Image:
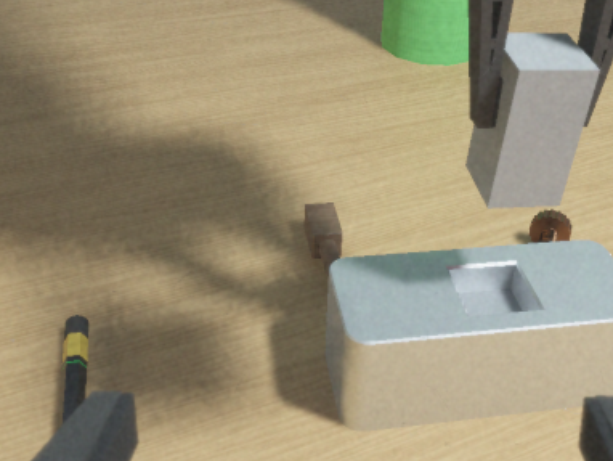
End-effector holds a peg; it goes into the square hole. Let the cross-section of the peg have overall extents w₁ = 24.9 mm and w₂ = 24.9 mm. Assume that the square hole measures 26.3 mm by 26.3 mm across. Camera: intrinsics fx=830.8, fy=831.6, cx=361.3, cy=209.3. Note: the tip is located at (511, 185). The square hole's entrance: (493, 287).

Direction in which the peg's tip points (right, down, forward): [-0.10, 0.80, 0.59]

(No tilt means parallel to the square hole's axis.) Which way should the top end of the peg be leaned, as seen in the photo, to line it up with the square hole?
Left

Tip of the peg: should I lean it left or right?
Right.

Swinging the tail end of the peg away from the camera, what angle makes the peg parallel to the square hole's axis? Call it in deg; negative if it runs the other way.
2

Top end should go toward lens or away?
away

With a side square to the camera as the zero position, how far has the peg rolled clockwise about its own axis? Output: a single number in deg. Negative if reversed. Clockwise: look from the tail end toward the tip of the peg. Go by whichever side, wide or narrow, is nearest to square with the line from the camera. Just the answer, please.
-27
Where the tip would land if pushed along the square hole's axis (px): (493, 283)
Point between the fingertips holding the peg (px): (528, 122)

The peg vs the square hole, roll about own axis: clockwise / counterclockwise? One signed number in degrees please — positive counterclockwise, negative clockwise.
0

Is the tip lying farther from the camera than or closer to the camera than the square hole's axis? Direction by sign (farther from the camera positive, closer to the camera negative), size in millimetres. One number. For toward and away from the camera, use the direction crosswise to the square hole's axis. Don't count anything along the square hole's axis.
2
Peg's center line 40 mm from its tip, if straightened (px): (531, 75)
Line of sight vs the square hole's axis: 52 degrees
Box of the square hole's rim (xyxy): [448, 262, 541, 314]
